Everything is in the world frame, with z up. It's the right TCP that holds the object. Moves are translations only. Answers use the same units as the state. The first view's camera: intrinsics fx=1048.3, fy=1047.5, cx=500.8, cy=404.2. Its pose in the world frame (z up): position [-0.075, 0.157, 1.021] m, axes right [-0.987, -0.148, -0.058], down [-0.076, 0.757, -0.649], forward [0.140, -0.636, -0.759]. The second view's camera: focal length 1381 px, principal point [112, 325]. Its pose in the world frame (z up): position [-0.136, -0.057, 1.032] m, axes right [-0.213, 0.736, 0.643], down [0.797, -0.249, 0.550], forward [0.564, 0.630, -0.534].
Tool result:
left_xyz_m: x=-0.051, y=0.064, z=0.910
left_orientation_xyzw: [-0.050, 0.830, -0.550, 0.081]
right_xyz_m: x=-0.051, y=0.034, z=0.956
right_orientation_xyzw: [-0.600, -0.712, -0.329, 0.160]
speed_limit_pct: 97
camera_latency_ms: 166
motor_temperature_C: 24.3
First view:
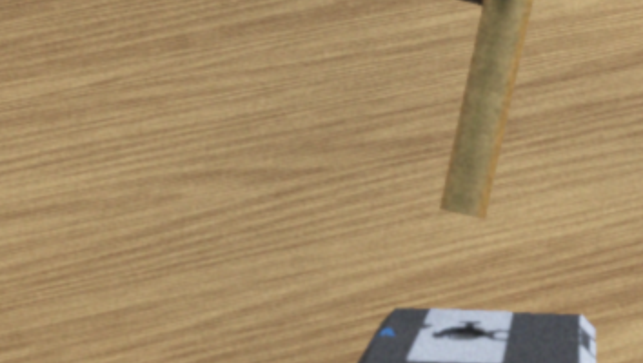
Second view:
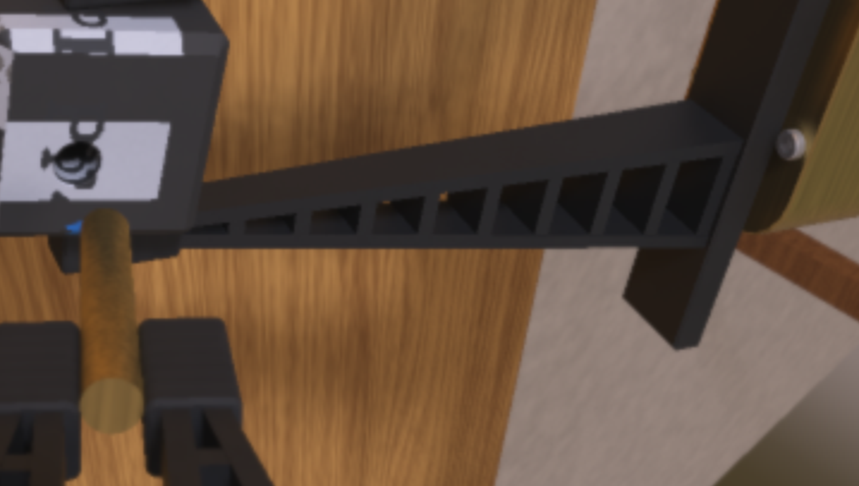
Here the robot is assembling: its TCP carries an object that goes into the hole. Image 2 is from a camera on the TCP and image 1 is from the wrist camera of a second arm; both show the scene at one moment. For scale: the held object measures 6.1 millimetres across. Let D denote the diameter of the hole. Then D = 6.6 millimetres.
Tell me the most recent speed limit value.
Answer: 97%
